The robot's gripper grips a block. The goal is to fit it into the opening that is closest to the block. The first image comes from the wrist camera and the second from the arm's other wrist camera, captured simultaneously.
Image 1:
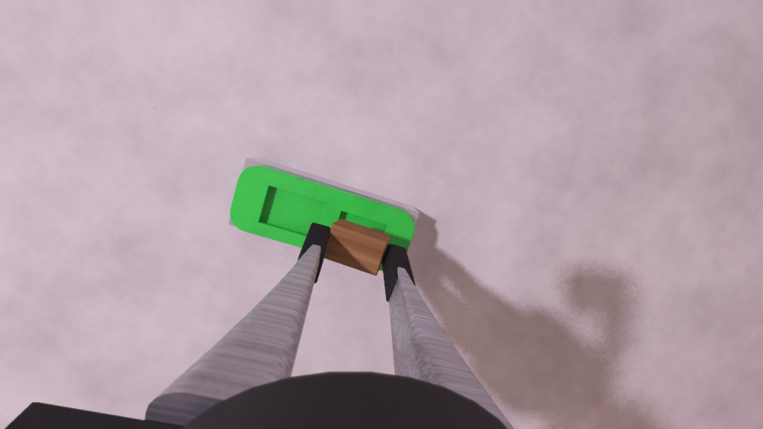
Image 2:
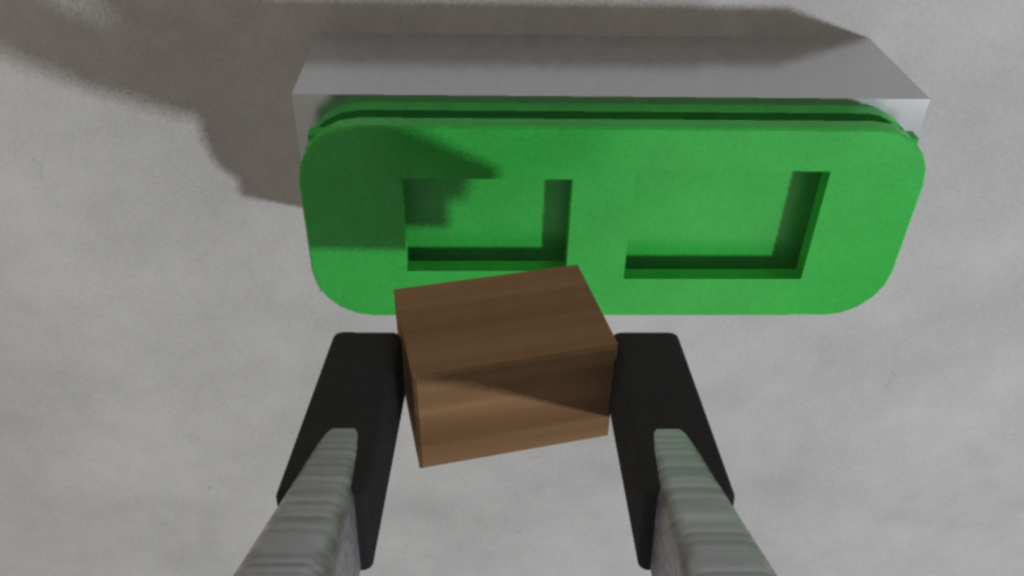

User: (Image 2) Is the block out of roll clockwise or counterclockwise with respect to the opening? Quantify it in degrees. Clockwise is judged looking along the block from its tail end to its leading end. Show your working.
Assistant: Across its leading end, its midline runs from [400, 333] to [570, 308]
Matched to the opening, that would run from [400, 332] to [570, 309]
So it's rolled about 1° counterclockwise
Answer: counterclockwise, 1°
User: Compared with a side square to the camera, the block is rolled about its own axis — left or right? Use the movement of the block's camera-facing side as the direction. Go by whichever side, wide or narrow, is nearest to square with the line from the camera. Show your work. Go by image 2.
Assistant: Across its leading end, its midline runs from [400, 333] to [570, 308]
Square to the camera, that would run from [404, 349] to [569, 293]
So it's rolled about 14° right
Answer: right
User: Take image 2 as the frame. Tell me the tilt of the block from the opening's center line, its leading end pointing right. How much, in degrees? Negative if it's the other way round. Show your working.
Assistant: Leading end at [487, 320]
20 mm back along its center line: [516, 405]
If it were straight, that would be at [487, 407]
The difference has a component of 28.2 px right
At about 6.84 px/mm, that's 28.2 / 6.84 = 4.1 mm
Its tail end leans asin(4.1 / 20) = 12° that way, so its leading end points left
Answer: -12
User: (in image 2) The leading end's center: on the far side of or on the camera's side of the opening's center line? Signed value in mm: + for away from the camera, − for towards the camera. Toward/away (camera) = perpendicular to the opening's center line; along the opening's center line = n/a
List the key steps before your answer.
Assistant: Image 2: leading end at [487, 320], opening at [487, 226]
Image 1: leading end at [361, 242], opening at [359, 232]
Let g be the gap along the axis, d the offset away from image 2's camera, and s the offset to the right in image 2
s ≈ -0.1 mm
In image 2 it looks 15.5 mm out along the axis: 0.54 g + 0.84 d = 15.5
In image 1 it looks 5.5 mm out along the axis: 0.23 g - 0.9 d - 0.36 s = 5.5
Solving: g = 27.3 mm, d = 0.9 mm
Answer: 0.9
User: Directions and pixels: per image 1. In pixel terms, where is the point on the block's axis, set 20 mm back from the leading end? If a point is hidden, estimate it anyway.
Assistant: [354, 249]
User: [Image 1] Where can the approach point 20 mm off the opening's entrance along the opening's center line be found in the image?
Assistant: [360, 240]
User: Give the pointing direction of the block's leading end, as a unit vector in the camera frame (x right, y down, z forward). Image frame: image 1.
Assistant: [0.11, -0.10, 0.99]
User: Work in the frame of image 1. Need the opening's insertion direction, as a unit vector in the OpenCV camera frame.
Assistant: [-0.09, -0.17, 0.98]
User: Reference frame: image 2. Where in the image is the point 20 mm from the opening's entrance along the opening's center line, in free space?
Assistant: [487, 290]
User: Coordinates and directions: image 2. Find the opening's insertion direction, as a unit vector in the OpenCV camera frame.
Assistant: [-0.03, -0.60, 0.80]
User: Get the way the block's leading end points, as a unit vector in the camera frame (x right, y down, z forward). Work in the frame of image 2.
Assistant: [-0.23, -0.59, 0.77]
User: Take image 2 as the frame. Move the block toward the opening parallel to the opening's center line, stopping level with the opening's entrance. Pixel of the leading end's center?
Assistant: [486, 230]
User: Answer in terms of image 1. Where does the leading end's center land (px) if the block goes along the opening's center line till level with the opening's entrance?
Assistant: [360, 231]
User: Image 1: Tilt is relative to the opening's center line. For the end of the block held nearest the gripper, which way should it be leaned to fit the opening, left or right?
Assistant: right
